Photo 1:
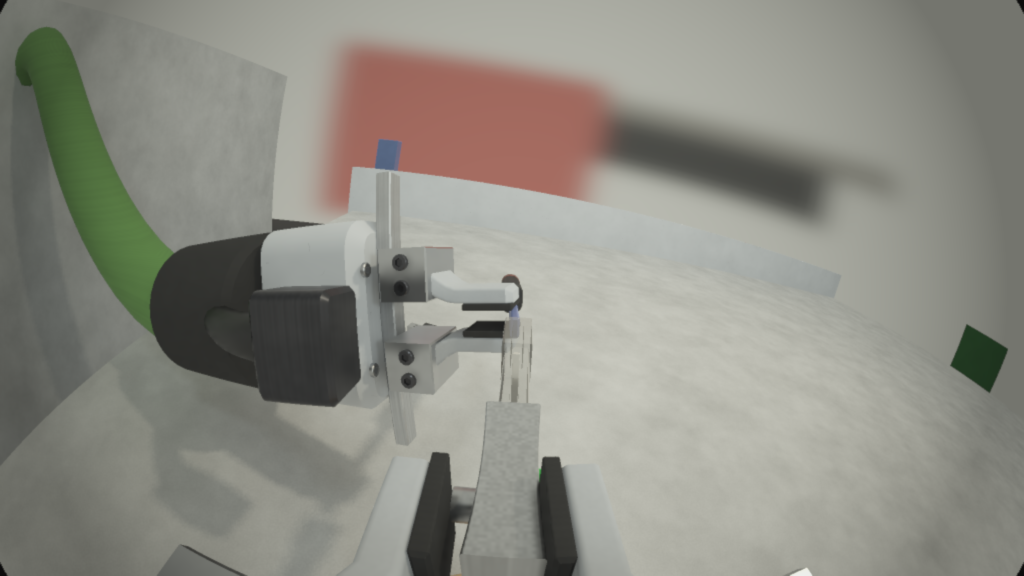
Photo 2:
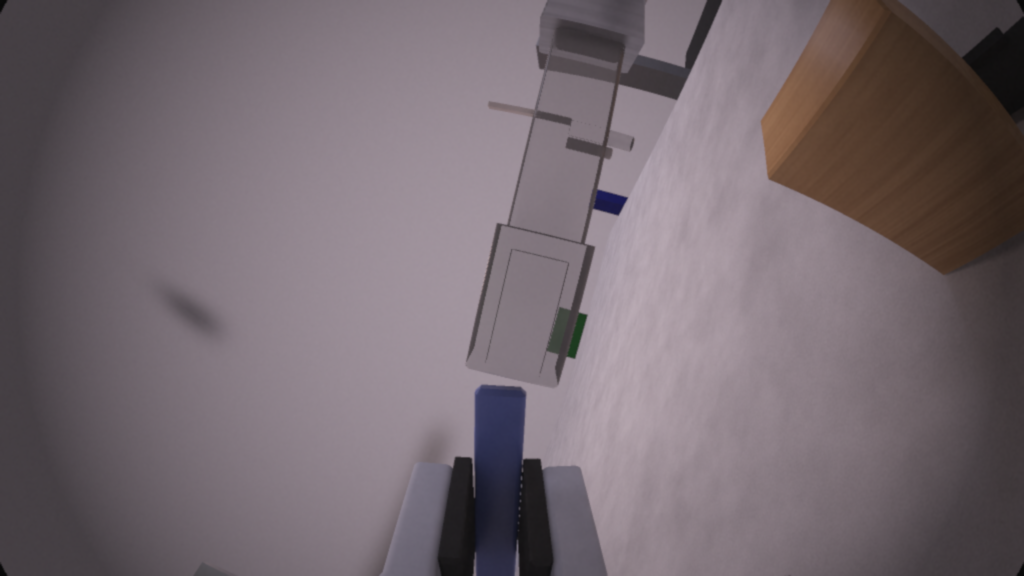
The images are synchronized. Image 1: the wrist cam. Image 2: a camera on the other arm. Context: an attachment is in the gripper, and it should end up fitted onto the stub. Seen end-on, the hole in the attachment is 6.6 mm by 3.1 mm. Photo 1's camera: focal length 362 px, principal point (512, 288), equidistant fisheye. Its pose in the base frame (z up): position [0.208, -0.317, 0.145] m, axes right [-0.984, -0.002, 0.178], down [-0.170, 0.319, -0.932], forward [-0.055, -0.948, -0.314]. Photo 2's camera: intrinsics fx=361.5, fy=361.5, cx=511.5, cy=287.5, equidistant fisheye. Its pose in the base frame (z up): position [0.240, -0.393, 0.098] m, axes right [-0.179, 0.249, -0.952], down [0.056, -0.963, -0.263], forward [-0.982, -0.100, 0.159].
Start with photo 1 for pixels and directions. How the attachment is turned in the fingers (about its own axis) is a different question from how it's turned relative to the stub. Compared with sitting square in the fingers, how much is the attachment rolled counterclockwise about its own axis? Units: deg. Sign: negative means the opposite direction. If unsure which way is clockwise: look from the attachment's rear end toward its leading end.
0
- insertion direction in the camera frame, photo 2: [-0.04, 1.00, 0.08]
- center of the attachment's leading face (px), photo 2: (512, 368)
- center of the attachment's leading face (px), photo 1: (517, 334)
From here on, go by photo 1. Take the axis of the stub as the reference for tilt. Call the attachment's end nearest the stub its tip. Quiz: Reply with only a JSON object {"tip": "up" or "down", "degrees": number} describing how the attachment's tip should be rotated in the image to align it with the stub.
{"tip": "down", "degrees": 11}
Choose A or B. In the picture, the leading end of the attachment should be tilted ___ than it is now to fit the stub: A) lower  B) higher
A
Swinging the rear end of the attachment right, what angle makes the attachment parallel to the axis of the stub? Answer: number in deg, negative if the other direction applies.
3
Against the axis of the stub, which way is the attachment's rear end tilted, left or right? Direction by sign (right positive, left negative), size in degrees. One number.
-3
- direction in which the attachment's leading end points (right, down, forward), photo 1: [0.04, -0.30, 0.95]
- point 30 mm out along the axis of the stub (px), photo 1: (518, 361)
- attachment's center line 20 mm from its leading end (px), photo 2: (553, 200)
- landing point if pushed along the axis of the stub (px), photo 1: (517, 332)
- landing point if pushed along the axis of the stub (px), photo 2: (511, 385)
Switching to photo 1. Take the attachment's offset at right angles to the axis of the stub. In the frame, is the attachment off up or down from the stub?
down
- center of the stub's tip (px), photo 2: (500, 387)
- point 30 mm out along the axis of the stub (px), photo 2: (510, 129)
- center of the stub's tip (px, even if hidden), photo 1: (515, 328)
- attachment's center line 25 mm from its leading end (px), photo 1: (515, 383)
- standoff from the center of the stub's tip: 2 mm
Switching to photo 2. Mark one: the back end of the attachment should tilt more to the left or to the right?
left
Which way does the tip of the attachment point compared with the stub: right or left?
Left
